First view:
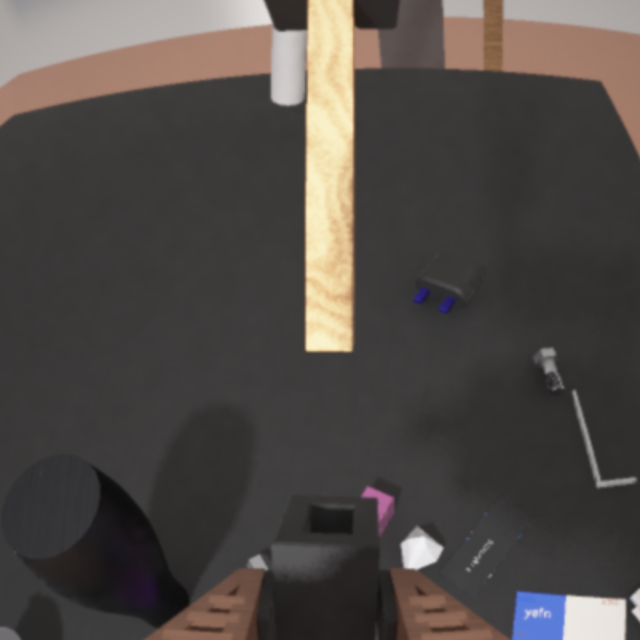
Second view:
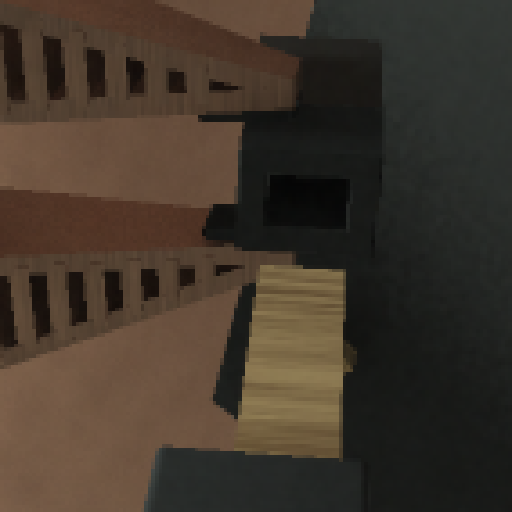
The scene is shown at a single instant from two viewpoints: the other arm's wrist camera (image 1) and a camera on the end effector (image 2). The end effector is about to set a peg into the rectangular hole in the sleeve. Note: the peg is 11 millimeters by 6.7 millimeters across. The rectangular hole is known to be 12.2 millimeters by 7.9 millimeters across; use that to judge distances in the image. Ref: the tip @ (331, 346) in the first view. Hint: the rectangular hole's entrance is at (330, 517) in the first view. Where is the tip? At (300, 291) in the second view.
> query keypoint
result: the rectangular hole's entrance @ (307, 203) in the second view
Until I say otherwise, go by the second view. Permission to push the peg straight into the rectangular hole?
Yes. It's lined up and straight, so push it straight in.
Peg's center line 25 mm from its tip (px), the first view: (332, 188)
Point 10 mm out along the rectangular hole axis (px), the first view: (330, 462)
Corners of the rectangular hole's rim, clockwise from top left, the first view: (310, 503), (354, 504), (352, 533), (302, 532)
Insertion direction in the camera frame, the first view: [-0.01, 0.99, 0.16]
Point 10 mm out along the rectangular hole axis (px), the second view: (304, 231)
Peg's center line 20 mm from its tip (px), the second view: (294, 365)
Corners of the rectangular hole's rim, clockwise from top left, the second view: (267, 175), (351, 180), (346, 230), (263, 225)
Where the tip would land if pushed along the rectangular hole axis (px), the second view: (307, 203)
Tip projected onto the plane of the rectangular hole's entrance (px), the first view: (330, 517)
